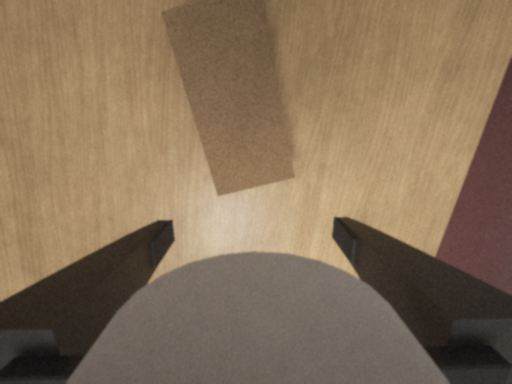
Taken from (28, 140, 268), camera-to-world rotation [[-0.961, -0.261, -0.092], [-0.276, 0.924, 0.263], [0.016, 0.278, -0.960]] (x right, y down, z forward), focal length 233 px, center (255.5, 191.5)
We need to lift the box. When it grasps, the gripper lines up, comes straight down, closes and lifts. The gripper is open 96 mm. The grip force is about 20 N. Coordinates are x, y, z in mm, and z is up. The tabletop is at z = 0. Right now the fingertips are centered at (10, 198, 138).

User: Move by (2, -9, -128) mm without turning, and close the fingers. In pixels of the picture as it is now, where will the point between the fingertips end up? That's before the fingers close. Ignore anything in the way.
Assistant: (253, 171)

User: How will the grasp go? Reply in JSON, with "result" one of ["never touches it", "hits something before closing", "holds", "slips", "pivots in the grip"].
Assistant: {"result": "holds"}
